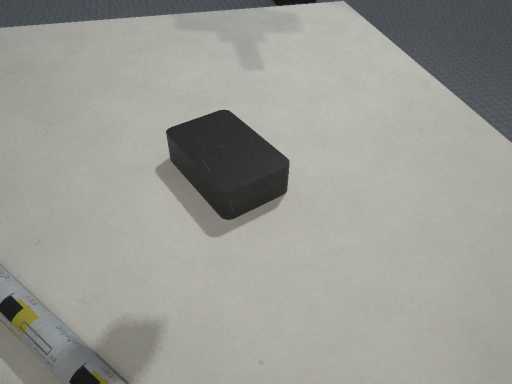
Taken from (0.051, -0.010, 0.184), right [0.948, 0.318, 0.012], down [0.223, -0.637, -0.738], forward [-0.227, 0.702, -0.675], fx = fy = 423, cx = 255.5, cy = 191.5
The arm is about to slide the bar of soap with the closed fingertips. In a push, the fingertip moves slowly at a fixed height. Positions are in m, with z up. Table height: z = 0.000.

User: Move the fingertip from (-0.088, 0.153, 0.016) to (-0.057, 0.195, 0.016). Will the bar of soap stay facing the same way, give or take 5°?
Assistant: No.
